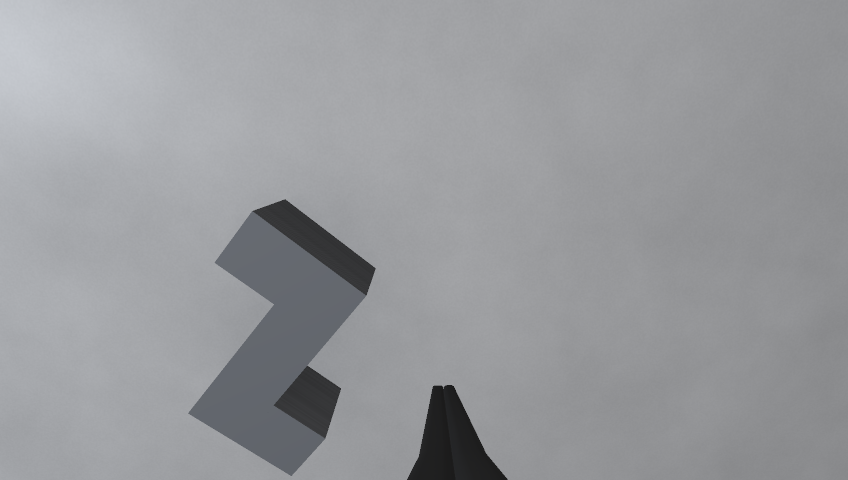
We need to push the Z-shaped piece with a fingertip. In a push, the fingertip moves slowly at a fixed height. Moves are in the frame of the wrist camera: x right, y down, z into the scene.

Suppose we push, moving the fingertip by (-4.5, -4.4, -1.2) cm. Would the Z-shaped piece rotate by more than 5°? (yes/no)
yes
